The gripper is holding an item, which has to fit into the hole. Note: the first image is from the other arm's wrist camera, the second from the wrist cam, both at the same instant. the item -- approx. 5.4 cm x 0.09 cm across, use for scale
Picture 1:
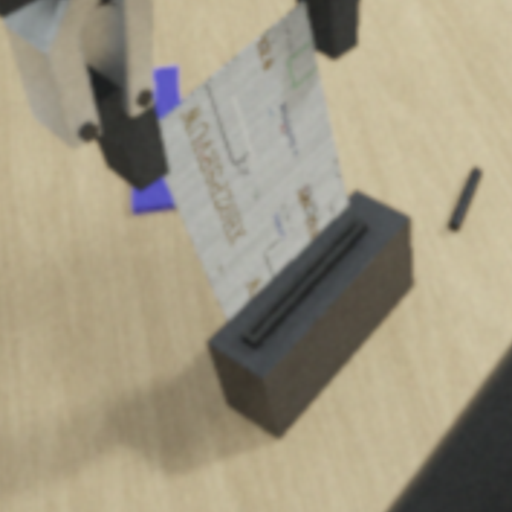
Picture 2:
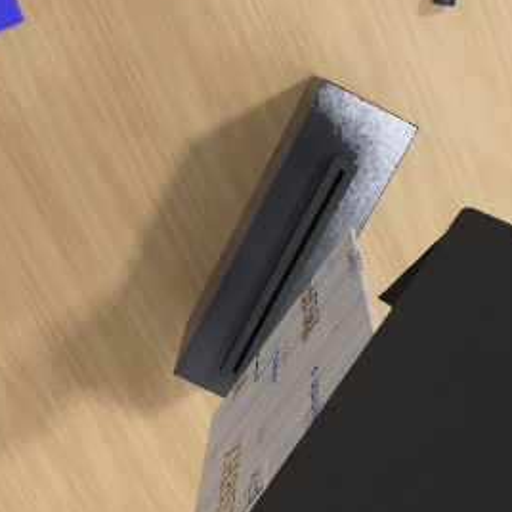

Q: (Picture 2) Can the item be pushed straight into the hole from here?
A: Not yet. Tilt the item's rear end 3° right and 5° towards the camera, pivoting on its tip. Turn it 6° counterclockwise, as seen from its rear end. Move the item 3 mm right and 7 mm towards the camera. Then slide it straight in.
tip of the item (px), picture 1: [289, 260]
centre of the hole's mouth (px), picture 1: [306, 276]
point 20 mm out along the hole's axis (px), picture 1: [299, 236]
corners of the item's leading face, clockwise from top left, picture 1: [229, 316], [343, 205], [345, 207], [231, 318]
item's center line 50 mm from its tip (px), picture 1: [255, 157]
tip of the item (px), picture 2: [278, 327]
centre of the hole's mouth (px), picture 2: [286, 275]
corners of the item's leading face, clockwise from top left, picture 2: [345, 230], [349, 233], [218, 413], [215, 411]
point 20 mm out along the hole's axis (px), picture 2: [289, 301]
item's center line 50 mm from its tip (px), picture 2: [272, 462]
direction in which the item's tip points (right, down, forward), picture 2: [0.10, -0.38, 0.92]
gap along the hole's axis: 16 mm
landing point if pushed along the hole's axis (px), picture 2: [276, 304]
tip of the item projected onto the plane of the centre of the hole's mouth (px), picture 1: [295, 292]
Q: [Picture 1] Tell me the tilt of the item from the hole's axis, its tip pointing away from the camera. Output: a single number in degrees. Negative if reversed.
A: +5
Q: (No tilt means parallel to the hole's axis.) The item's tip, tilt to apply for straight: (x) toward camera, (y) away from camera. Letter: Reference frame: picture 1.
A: x
